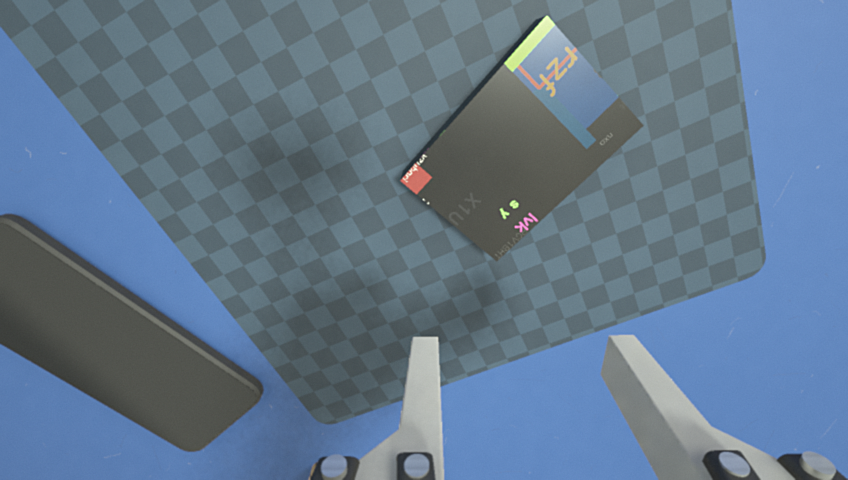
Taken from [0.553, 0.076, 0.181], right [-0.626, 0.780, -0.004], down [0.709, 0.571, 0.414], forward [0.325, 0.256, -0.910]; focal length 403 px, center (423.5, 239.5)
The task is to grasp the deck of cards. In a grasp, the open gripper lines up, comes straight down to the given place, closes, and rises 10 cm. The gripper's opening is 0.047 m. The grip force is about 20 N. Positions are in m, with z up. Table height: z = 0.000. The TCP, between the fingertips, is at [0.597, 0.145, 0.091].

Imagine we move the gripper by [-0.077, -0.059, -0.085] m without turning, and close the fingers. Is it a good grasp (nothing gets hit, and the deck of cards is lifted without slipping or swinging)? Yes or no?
No
